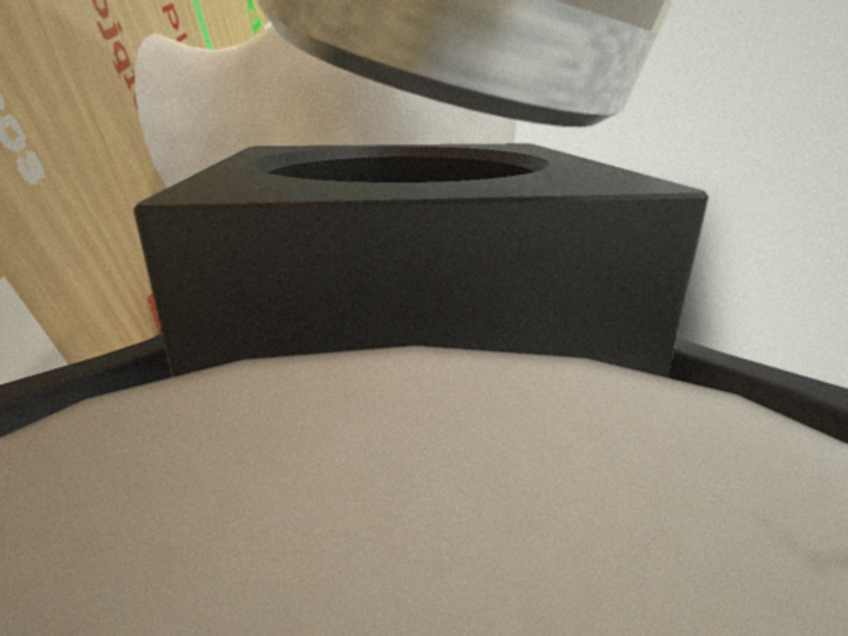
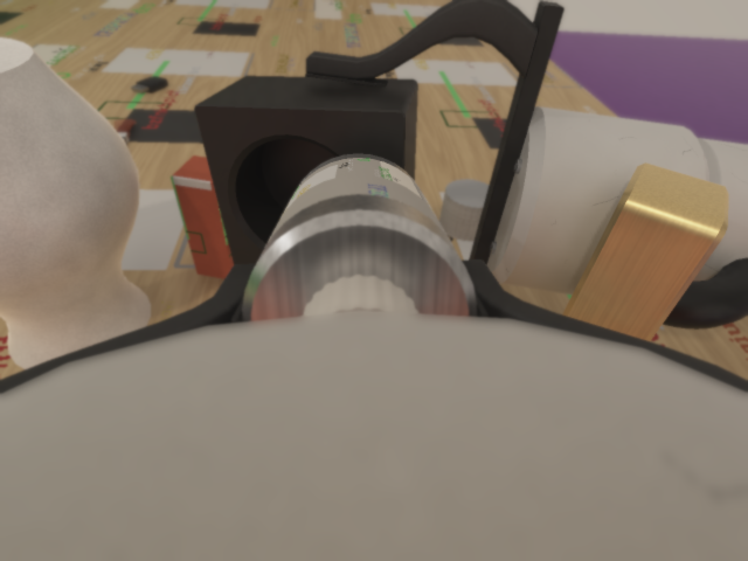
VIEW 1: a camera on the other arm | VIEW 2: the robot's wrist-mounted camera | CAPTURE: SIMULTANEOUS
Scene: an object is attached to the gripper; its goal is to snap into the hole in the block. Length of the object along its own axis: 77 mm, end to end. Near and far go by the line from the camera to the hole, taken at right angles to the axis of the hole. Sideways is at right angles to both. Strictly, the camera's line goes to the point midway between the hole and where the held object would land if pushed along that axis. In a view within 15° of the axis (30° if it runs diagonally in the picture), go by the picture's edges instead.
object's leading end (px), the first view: (443, 69)
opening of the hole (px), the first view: (402, 159)
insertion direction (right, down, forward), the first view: [0.00, 0.91, 0.40]
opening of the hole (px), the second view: (297, 207)
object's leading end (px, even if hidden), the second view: (358, 223)
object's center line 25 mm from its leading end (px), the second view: (359, 251)
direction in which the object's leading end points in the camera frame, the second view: [-0.04, -0.41, 0.91]
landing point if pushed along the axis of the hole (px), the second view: (366, 203)
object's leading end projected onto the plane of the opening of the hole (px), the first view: (441, 181)
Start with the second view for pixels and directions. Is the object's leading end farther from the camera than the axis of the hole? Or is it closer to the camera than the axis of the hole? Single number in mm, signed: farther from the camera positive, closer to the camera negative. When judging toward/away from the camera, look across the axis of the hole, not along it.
-14.9
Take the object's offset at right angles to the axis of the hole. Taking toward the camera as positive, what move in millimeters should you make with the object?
-14.9 mm
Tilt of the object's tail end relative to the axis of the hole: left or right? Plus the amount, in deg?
5 degrees right
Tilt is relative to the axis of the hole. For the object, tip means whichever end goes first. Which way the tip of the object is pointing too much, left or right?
It points too much to the left.
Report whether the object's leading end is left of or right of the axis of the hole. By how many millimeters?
20.2 mm right
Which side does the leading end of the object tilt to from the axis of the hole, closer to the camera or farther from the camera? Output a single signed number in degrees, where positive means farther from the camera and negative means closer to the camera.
+17
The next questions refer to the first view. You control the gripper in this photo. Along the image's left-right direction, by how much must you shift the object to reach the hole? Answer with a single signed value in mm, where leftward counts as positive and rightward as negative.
+6.0 mm
